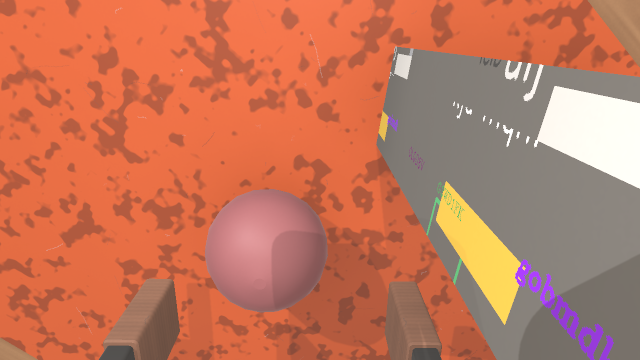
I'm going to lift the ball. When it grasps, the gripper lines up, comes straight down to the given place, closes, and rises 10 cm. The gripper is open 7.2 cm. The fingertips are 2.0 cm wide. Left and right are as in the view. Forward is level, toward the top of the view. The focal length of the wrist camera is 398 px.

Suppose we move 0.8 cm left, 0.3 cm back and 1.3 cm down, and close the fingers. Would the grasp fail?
No

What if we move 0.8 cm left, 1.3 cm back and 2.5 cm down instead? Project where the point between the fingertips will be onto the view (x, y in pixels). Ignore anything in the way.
(268, 295)

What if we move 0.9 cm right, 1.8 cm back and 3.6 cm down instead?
(309, 289)

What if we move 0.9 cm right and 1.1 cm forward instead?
(309, 280)

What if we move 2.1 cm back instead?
(284, 354)

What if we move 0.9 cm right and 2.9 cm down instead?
(310, 262)

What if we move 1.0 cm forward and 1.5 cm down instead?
(284, 257)
